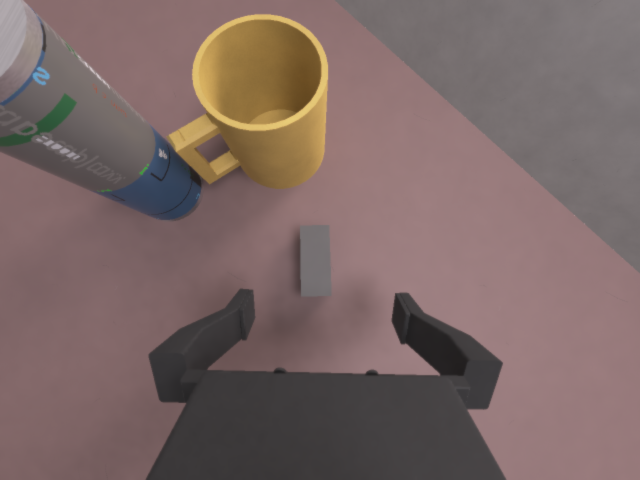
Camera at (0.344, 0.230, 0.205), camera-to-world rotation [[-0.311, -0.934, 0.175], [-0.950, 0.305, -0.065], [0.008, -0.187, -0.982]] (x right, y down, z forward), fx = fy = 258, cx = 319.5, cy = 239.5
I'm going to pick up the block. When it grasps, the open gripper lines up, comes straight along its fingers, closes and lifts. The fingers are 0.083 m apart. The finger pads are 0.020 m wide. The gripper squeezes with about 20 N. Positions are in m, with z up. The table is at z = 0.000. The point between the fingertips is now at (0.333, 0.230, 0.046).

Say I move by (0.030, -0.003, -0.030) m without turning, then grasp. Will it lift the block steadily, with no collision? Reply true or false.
true

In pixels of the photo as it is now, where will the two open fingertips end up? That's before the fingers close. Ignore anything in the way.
(257, 260) and (370, 263)

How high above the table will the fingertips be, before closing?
0.016 m
